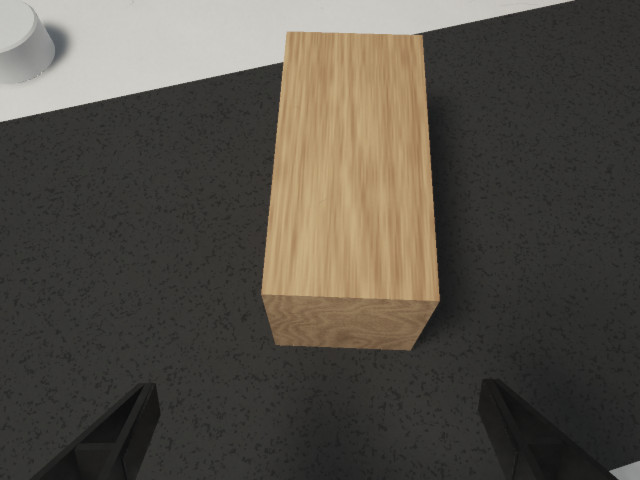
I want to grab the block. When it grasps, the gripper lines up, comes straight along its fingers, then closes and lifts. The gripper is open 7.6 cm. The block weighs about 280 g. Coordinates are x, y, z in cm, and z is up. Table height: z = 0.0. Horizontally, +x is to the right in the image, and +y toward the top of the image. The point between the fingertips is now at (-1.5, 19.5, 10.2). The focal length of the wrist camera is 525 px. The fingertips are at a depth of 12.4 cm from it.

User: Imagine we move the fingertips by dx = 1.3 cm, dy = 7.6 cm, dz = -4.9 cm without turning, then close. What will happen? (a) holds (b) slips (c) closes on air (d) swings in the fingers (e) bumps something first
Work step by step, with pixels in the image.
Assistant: Open fingertips: (253, 216) and (451, 214)
Their height above the table: 5.3 cm
Way in: clear.
The fingers overlap it by 2.1 cm from their tips.
Width at the pads: 6.0 cm
Once gripped, the pads press on it head-on.
Weight: about 280 g
Center of mass: (348, 191)
The pads can hold that.
Answer: a

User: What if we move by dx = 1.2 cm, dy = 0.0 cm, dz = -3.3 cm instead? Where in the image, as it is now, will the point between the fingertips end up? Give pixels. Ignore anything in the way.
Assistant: (360, 416)
